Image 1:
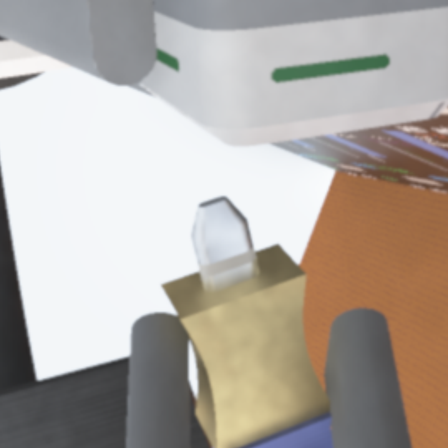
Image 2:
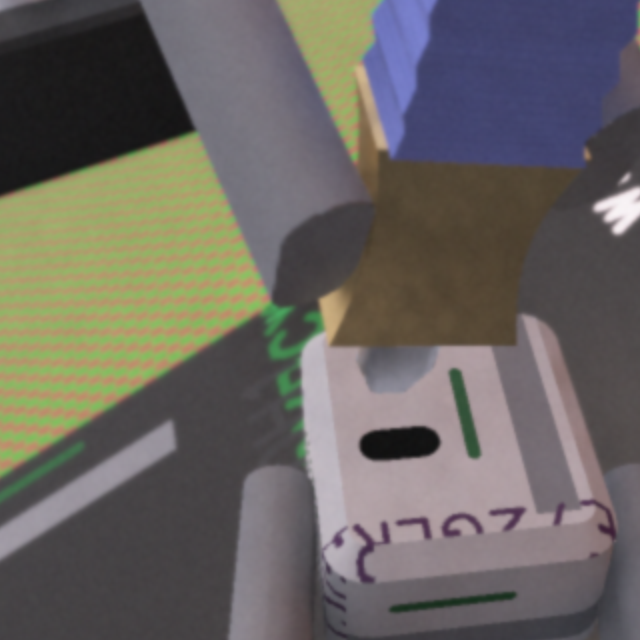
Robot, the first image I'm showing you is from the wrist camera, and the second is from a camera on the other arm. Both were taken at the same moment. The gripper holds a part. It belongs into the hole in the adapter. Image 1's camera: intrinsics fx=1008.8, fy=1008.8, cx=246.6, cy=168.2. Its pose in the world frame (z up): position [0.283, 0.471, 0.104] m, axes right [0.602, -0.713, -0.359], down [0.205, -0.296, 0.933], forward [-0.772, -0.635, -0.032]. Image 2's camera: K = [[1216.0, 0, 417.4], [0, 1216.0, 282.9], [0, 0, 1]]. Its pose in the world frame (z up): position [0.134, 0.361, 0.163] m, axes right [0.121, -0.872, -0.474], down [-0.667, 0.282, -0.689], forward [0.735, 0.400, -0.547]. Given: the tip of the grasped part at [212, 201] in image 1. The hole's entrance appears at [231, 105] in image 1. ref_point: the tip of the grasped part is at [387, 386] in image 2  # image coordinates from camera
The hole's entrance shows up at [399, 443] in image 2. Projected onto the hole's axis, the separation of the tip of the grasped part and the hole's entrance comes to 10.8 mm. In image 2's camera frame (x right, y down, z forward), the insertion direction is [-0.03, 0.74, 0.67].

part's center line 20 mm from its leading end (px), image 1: [251, 358]
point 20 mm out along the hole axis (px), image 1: [241, 289]
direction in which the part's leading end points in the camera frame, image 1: [-0.20, -0.90, -0.38]
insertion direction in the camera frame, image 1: [-0.05, -0.95, -0.29]
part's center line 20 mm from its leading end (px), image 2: [445, 197]
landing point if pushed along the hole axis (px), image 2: [385, 471]
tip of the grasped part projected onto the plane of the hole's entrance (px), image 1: [206, 101]
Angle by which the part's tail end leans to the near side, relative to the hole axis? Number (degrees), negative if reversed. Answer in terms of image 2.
+0.7
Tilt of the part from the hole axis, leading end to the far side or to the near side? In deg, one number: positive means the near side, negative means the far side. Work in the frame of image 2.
-0.7
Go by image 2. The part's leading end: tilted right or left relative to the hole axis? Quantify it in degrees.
10.7° left
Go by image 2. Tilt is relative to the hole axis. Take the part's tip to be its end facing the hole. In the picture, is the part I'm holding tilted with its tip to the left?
Yes
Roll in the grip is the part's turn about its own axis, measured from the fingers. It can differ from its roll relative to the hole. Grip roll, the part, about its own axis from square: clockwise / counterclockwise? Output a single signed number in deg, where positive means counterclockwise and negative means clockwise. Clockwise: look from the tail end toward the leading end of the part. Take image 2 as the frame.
-15.3
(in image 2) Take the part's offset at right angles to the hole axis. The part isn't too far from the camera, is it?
No, it isn't.
